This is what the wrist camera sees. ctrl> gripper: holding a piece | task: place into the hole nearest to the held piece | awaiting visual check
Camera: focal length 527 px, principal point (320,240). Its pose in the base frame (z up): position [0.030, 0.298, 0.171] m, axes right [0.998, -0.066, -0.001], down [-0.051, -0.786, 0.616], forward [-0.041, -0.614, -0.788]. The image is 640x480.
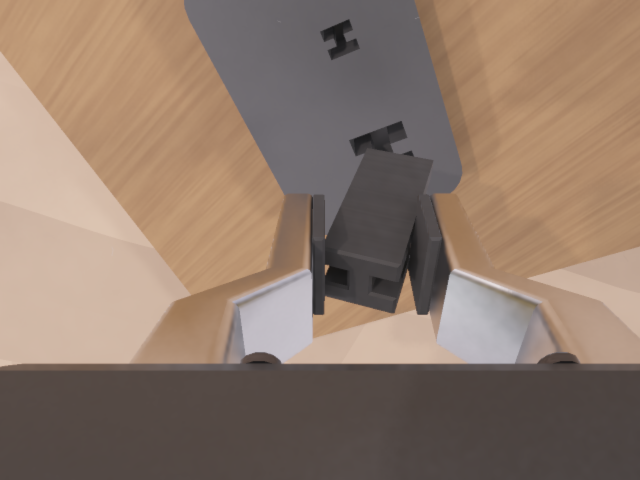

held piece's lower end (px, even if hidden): (397,178)
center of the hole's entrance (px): (383,153)
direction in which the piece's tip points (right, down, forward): [0.32, -0.69, 0.65]
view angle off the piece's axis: 40.3°
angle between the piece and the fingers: 20.8°
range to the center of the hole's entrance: 16.0 cm
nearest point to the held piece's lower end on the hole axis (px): (395,212)
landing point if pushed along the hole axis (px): (385,122)
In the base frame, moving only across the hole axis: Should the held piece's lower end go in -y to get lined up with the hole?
yes
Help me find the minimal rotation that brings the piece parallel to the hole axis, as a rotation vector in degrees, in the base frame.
[-7, 20, 0]
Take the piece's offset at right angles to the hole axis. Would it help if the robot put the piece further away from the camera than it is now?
Yes
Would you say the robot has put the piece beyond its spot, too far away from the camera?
No
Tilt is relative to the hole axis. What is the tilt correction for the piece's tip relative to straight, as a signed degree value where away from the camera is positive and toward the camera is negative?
+3.5°
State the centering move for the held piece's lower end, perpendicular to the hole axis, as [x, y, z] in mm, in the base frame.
[-0.4, -10.0, 0.0]
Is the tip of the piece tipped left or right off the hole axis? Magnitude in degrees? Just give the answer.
right, 20.5°
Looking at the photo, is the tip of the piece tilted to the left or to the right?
To the right.
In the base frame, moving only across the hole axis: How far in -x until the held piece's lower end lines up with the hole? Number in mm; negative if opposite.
0
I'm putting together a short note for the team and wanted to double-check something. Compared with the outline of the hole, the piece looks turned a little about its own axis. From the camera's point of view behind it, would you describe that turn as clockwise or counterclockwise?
Clockwise
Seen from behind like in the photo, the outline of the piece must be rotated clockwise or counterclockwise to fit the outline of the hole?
counterclockwise
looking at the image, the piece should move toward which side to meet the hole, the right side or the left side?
the left side
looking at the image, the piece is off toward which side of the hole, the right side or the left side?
the right side
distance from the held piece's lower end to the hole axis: 10 mm
